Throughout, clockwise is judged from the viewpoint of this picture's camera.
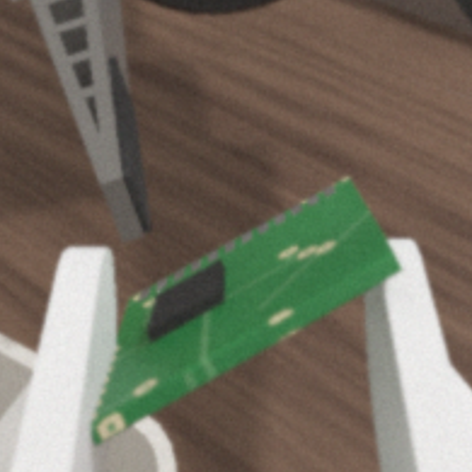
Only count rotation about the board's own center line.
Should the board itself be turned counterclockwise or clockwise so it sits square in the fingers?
clockwise
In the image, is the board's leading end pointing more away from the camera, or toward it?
away
